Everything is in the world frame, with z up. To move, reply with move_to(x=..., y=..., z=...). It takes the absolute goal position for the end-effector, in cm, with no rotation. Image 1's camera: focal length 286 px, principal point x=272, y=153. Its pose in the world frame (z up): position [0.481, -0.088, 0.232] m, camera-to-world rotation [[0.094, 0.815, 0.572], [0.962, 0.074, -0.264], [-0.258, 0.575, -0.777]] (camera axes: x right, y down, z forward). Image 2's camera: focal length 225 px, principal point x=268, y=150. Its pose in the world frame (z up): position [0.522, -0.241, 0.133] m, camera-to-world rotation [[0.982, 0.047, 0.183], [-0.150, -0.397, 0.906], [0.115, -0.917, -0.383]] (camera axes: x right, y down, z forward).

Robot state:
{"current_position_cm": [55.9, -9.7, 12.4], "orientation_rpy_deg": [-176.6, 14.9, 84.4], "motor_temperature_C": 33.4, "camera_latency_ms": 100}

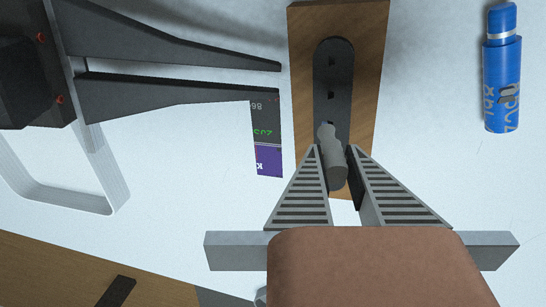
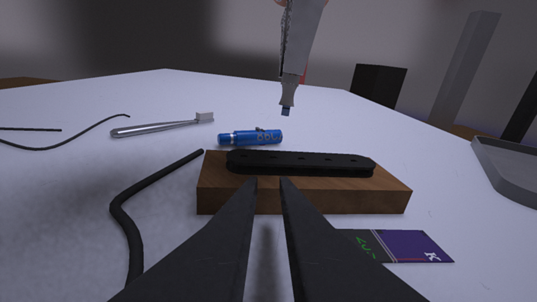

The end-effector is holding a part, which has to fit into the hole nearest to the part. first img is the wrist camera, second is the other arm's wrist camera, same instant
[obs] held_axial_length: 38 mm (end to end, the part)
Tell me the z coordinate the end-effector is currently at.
12.4 cm

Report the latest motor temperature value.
33.4 C

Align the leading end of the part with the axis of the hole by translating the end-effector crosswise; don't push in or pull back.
move_to(x=55.5, y=-9.7, z=12.4)

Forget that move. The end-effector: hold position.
move_to(x=55.9, y=-9.7, z=12.4)
